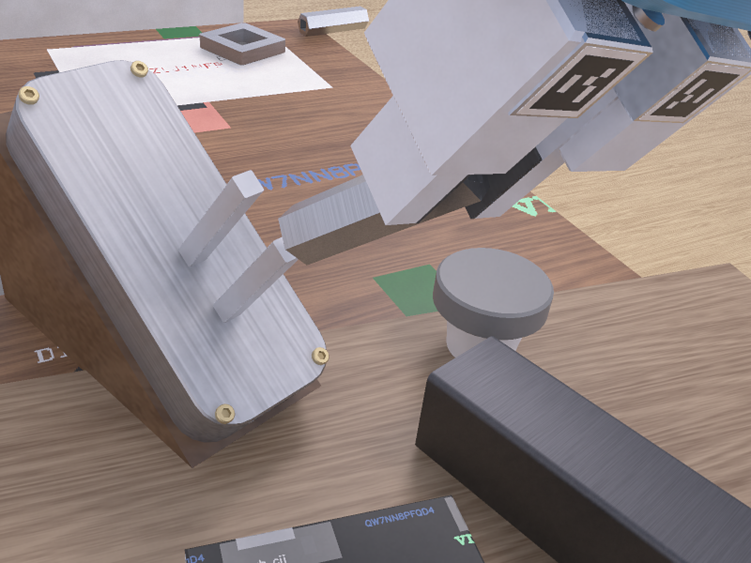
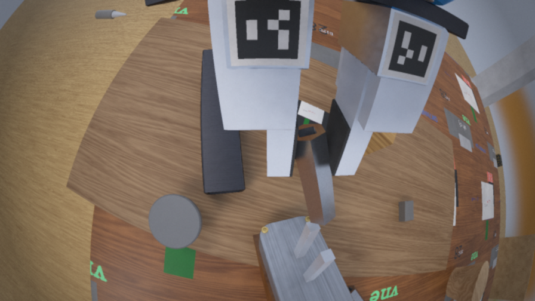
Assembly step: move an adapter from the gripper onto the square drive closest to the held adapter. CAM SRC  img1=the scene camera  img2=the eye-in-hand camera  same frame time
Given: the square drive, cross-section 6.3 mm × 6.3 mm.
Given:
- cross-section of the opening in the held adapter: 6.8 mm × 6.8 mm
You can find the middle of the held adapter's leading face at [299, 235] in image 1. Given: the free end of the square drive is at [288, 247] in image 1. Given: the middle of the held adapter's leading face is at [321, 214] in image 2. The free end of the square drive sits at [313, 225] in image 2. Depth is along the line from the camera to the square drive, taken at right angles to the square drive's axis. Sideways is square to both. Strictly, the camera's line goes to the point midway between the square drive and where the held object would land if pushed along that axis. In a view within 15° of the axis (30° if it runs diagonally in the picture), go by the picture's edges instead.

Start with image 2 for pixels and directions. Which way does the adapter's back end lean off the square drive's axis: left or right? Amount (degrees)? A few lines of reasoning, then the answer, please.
Leading end at [321, 214]
30 mm back along its center line: [314, 169]
If it were straight, that would be at [340, 174]
The difference has a component of 26.1 px left
At about 2.37 px/mm, that's 26.1 / 2.37 = 11.0 mm
Its back end leans asin(11.0 / 30) = 22° that way, so its leading end points right
=> left, 22°

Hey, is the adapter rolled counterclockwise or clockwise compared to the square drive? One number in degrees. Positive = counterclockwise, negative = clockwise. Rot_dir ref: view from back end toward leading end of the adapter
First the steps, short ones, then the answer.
Across its leading end, its midline runs from [309, 217] to [333, 211]
Matched to the square drive, that would run from [310, 219] to [332, 209]
So it's rolled about 16° clockwise
=> -16

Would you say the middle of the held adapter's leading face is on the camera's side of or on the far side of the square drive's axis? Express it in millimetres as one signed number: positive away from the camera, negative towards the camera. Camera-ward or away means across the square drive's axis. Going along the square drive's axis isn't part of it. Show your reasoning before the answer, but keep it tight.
Image 2: leading end at [321, 214], square drive at [313, 225]
Image 1: leading end at [299, 235], square drive at [288, 247]
Let g be the gap along the axis, d the offset away from image 2's camera, and s the offset to the right in image 2
s ≈ 1.4 mm
In image 2 it looks 7.0 mm out along the axis: 0.55 g + 0.84 d - 0.01 s = 7.0
In image 1 it looks 3.8 mm out along the axis: 0.6 g - 0.71 d - 0.36 s = 3.8
Solving: g = 9.6 mm, d = 2.1 mm
=> 2.1

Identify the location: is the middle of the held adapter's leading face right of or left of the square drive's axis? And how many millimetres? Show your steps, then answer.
Leading end at [321, 214], square drive at [313, 225]
Gap along the axis ≈ 9.6 mm
Pushed straight on, it lands at [317, 223]
Its miss has a component of 2.5 px right
Scale that way ≈ 1.78 px/mm
Offset = 2.5 / 1.78 = 1.4 mm
=> right, 1.4 mm
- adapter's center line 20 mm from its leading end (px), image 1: [365, 208]
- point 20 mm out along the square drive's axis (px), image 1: [325, 210]
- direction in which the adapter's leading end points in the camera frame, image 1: [-0.79, 0.26, 0.55]
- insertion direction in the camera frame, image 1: [-0.51, 0.39, 0.77]
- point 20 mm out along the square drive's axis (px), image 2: [323, 204]
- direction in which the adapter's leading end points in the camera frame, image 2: [0.28, 0.84, 0.47]
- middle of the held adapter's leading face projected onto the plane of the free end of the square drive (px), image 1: [282, 252]

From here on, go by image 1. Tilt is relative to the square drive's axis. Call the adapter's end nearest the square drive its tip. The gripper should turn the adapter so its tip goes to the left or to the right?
So the tip goes to the right.
